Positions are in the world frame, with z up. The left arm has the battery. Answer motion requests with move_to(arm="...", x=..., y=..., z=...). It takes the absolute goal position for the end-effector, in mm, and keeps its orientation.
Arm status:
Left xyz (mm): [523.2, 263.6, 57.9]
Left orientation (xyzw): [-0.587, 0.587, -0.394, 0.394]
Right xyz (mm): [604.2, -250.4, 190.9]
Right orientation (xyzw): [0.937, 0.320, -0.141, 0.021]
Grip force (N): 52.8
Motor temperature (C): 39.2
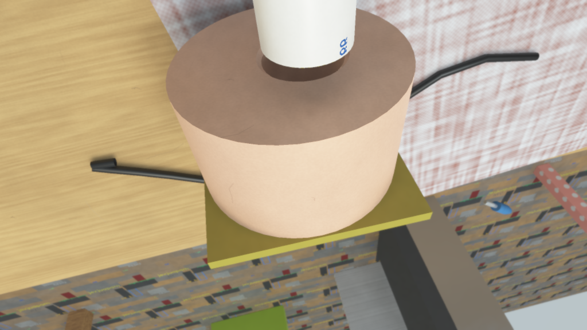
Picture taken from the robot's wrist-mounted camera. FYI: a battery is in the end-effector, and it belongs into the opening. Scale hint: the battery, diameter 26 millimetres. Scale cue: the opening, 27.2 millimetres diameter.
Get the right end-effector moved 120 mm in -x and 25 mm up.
move_to(arm="right", x=484.2, y=-250.4, z=215.9)
